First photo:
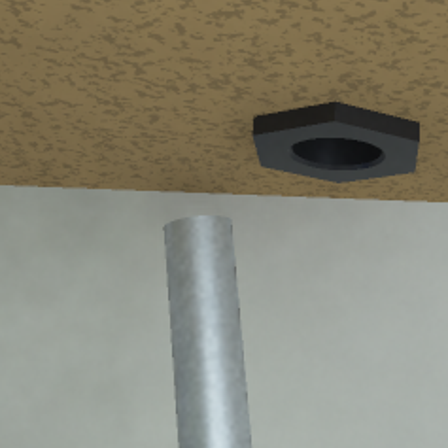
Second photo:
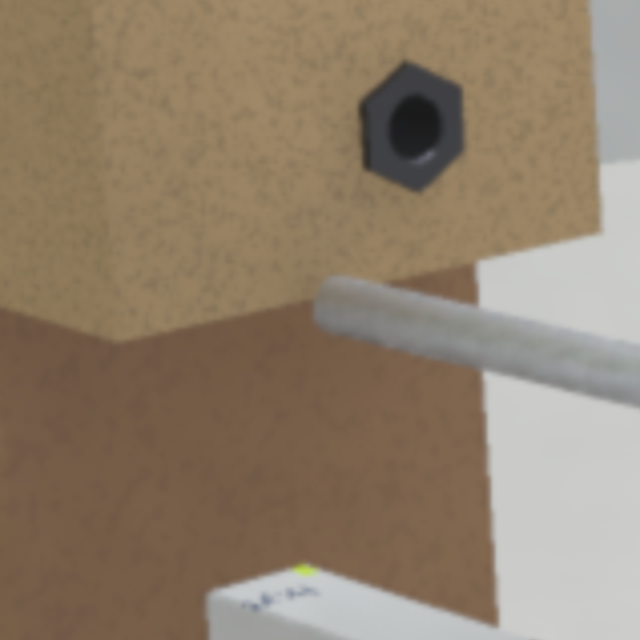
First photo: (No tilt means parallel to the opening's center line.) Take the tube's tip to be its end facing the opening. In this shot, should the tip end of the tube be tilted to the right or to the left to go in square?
It should be tilted to the right.
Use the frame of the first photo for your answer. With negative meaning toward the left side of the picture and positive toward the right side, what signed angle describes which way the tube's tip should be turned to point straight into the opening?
+10°
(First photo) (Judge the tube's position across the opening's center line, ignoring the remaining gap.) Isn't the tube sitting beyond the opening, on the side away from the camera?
Yes
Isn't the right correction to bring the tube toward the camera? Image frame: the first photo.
Yes
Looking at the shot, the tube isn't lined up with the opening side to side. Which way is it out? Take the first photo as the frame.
Left
